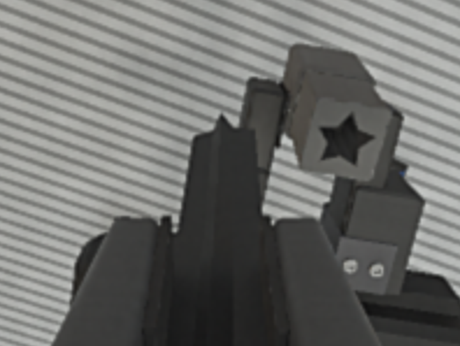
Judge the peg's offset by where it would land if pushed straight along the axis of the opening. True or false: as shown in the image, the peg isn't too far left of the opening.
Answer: False

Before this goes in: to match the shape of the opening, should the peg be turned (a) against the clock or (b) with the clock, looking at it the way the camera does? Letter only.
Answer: b

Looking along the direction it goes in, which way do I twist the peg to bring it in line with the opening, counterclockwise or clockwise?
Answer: Twist it 17.7° clockwise.

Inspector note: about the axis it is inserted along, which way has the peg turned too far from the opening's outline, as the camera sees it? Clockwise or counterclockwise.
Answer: counterclockwise

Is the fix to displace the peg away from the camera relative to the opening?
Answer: Yes

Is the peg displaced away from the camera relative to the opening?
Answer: No
